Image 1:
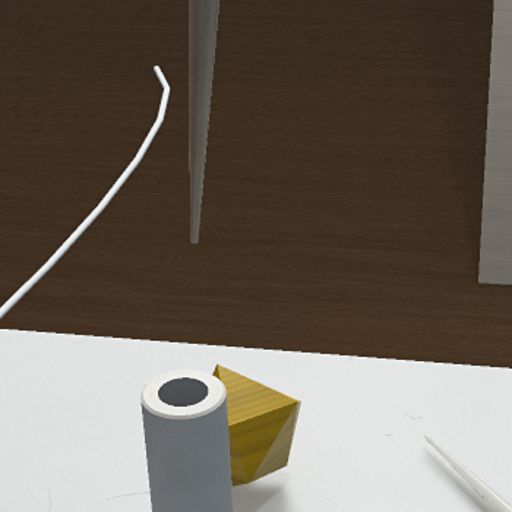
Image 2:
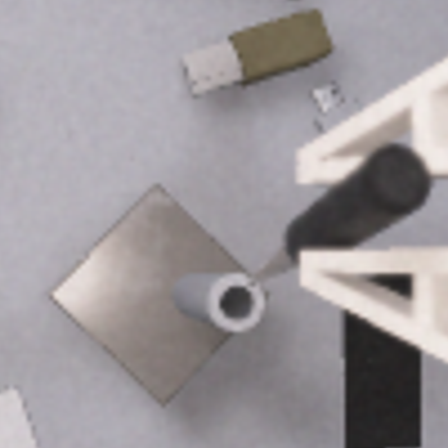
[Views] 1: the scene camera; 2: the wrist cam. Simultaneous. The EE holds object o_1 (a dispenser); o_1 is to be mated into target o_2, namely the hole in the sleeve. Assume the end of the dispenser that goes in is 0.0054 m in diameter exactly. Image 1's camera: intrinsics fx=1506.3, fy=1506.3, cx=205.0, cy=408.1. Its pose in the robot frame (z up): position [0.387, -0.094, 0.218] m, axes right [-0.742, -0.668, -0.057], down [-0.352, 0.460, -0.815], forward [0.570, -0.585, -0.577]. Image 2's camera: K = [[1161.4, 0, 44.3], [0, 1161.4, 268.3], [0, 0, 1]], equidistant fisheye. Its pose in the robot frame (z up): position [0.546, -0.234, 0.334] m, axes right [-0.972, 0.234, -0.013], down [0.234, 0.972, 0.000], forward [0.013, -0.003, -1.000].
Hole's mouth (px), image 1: (183, 392)
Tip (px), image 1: (194, 241)
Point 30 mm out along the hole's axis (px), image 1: (168, 203)
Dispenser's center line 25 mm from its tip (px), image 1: (201, 62)
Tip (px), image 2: (250, 284)
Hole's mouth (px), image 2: (236, 303)
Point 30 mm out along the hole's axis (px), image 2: (262, 307)
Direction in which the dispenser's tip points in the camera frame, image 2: [0.02, 0.12, 0.99]
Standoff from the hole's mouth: 22.4 mm
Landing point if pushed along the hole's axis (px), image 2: (232, 282)
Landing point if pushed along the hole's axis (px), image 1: (203, 378)
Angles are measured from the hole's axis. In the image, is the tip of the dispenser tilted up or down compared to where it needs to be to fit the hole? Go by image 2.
down
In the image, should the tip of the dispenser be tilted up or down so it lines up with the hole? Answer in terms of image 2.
up
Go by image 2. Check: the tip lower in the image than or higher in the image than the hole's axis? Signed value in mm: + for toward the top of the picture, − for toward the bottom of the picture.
4.2
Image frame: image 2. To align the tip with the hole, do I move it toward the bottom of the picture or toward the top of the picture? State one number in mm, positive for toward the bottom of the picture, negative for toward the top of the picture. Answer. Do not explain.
4.2
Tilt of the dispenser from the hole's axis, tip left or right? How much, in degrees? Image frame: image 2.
Right, 0.3°
